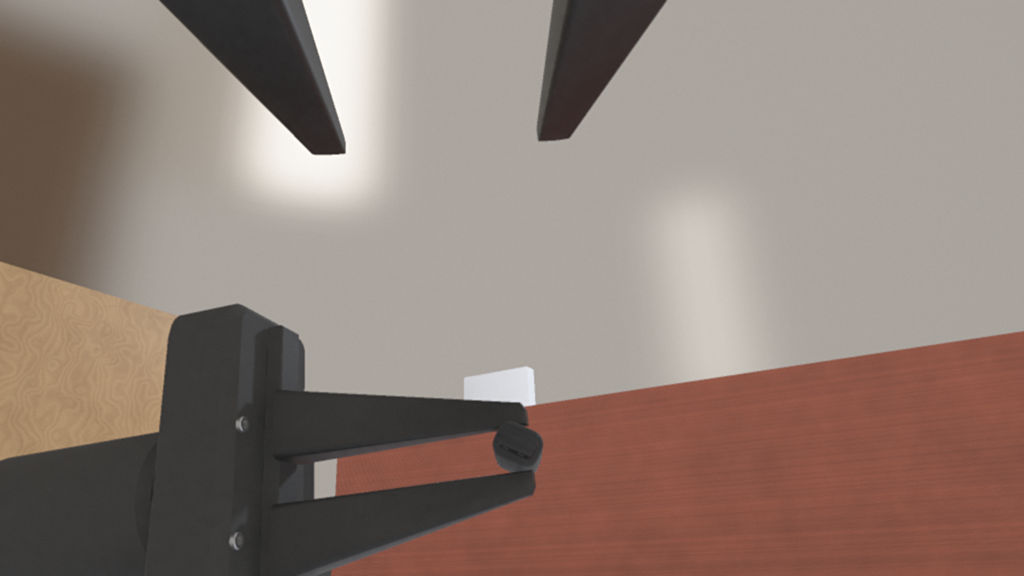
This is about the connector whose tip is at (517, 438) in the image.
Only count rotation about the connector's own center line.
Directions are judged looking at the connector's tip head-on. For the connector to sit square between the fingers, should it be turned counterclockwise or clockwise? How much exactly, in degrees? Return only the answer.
Counterclockwise, 30°
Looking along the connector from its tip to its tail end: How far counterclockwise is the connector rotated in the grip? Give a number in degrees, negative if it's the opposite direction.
-30
